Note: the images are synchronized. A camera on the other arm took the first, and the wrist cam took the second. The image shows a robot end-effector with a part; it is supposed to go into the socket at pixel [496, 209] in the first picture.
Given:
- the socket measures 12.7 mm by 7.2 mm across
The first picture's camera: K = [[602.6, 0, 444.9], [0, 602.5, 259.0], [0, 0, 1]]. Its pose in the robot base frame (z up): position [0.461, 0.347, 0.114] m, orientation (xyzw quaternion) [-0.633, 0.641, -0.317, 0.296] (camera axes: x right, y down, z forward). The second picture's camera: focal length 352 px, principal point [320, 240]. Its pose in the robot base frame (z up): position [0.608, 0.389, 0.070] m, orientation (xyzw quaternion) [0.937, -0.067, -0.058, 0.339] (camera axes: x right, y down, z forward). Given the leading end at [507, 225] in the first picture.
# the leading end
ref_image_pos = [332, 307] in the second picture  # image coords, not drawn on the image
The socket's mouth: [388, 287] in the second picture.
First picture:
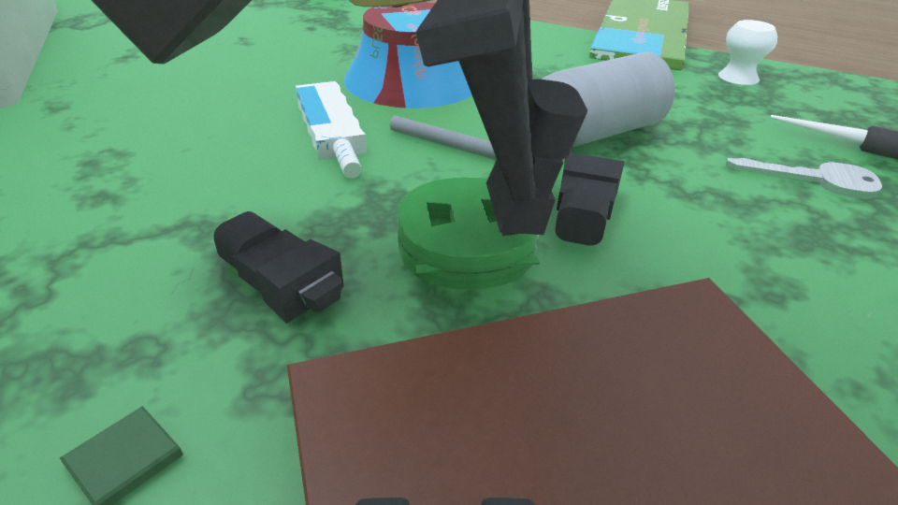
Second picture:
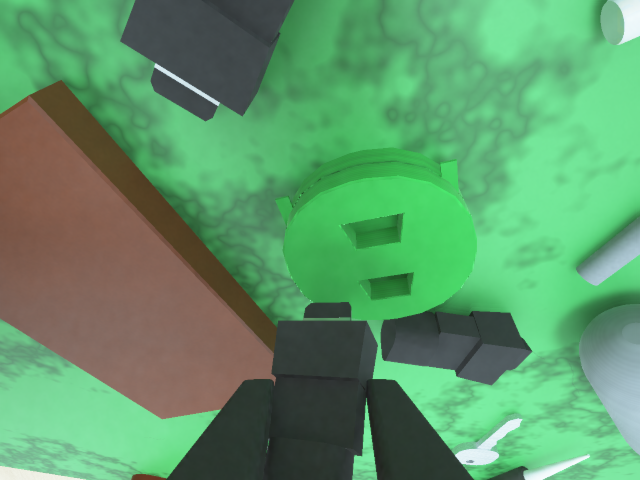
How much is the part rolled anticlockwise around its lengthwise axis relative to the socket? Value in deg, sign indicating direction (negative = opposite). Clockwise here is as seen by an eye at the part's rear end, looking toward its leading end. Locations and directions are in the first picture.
1

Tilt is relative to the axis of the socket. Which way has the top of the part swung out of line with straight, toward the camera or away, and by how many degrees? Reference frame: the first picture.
Toward the camera, 6°

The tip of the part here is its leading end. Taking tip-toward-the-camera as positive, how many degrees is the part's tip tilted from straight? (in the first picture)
-6 degrees

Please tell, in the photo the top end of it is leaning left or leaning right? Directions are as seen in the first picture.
right

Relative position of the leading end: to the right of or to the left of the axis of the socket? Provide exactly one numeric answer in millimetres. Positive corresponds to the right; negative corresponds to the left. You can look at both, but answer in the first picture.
3.5

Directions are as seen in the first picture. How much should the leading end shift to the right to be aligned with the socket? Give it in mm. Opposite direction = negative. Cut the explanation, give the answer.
-3.5

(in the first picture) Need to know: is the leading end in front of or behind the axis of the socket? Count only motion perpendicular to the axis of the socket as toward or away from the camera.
In front

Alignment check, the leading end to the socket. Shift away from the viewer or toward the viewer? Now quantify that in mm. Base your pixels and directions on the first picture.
Away, 12.8 mm
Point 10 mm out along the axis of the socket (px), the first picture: [499, 180]
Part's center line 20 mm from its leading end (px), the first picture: [529, 167]
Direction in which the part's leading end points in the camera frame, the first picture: [-0.21, 0.68, 0.70]
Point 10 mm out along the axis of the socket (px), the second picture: [392, 323]
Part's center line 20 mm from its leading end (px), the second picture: [319, 397]
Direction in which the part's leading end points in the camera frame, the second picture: [0.15, -0.78, 0.61]
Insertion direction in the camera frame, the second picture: [0.06, -0.64, 0.76]
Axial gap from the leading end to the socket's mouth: 3.7 mm
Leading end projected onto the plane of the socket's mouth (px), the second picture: [333, 295]
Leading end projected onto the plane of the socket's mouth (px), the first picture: [506, 235]
